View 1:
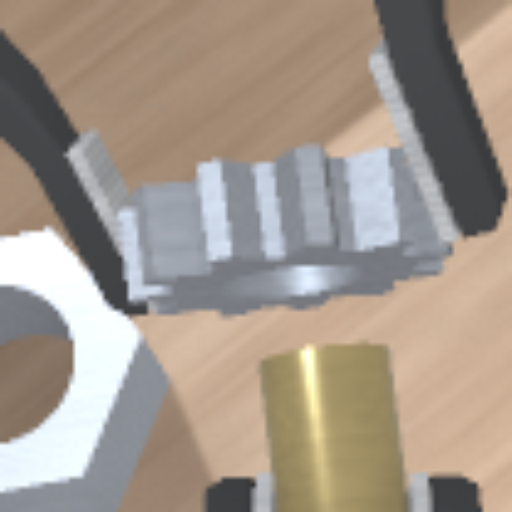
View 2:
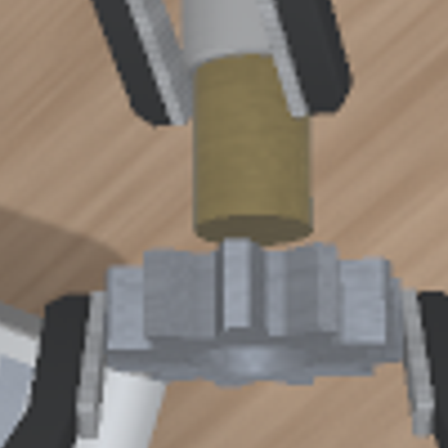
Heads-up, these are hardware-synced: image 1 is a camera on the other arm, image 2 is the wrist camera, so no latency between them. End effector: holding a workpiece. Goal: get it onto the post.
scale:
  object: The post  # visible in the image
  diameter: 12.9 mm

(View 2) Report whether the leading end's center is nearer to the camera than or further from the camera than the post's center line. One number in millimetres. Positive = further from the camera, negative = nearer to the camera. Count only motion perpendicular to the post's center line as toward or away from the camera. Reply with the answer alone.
-5.0
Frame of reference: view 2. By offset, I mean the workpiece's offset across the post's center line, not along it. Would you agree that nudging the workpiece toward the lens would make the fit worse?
Yes
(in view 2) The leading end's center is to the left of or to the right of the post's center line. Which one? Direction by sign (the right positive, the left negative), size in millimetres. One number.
-0.1
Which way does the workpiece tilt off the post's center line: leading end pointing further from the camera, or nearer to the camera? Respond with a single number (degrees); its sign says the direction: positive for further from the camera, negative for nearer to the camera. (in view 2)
1.2
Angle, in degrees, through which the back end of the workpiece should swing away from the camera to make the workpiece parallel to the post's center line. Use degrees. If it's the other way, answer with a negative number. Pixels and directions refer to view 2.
1.2
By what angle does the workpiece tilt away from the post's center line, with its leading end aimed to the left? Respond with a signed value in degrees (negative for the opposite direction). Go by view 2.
0.0
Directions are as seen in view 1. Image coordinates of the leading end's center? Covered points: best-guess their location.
(291, 282)
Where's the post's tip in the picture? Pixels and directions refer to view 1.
(324, 357)
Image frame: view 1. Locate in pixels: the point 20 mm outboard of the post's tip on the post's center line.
(299, 156)
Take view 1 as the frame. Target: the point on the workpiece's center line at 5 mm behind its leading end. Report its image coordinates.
(285, 230)
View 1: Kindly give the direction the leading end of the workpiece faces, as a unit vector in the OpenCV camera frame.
[0.13, 0.99, -0.03]
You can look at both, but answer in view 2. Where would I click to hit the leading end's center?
(252, 280)
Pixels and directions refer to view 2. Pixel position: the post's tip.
(253, 231)
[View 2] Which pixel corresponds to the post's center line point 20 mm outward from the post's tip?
(254, 414)
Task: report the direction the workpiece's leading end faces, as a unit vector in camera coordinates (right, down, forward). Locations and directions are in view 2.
[-0.01, -0.98, 0.21]
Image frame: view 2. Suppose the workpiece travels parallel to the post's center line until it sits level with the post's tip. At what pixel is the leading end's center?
(252, 218)
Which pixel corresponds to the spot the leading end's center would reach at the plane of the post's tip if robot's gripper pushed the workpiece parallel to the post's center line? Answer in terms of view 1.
(300, 352)
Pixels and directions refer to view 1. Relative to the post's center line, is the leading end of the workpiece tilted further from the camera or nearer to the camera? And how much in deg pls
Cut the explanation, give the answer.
Further, 1.1°
